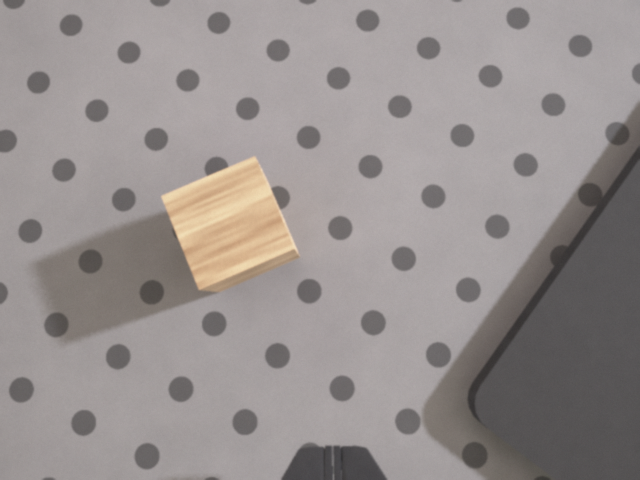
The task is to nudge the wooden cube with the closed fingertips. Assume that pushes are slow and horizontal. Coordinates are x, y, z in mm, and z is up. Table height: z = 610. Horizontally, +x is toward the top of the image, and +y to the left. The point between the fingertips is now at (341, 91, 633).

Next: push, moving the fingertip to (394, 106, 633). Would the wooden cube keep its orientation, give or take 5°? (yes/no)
no
